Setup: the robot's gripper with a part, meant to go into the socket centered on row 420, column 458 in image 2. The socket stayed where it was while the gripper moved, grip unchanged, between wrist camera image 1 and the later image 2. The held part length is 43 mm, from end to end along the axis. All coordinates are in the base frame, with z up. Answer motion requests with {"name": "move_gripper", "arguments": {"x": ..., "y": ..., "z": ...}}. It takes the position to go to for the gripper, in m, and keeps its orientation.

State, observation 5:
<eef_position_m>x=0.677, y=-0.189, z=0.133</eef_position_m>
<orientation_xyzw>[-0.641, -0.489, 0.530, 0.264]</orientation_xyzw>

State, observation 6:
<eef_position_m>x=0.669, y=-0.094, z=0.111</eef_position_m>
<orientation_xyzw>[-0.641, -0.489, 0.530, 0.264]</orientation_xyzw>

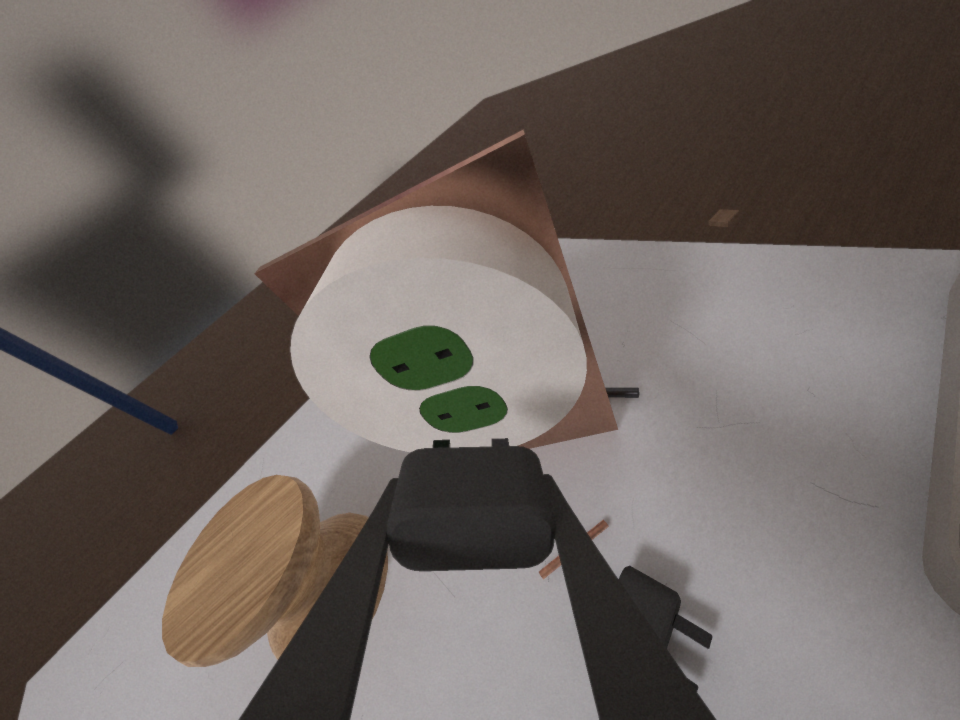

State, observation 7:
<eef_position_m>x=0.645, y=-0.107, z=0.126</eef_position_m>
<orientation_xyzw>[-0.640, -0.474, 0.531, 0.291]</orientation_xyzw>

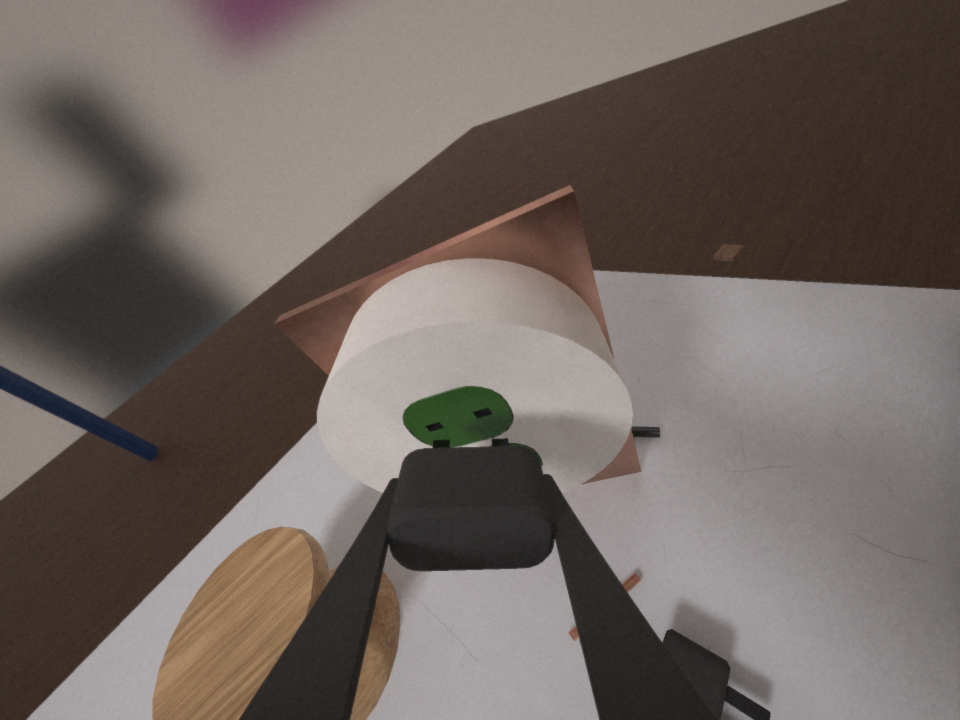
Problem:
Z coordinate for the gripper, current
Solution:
0.126 m
